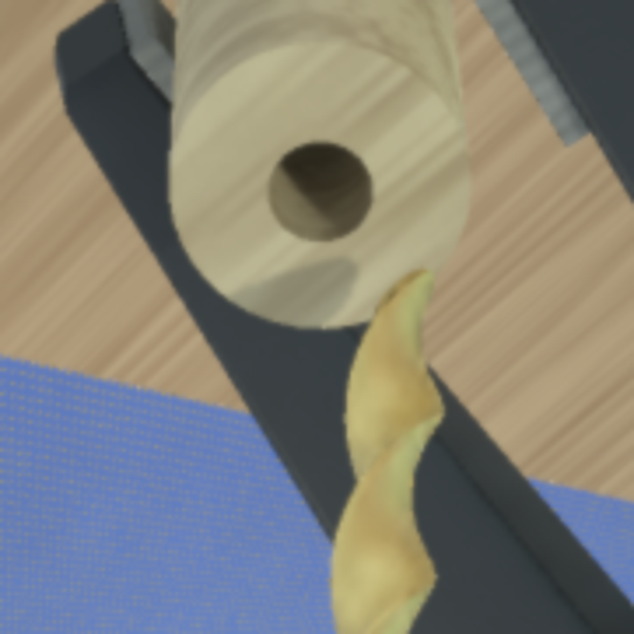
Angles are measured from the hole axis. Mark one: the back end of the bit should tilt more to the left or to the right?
right
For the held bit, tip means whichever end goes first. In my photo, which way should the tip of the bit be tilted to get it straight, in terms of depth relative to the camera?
Away from the camera
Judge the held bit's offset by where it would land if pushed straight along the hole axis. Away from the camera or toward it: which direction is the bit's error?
Away from the camera.
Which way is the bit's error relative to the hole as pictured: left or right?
Right
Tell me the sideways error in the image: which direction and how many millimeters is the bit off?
Right, 5 mm
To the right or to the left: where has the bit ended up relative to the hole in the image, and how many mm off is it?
To the right, 5 mm
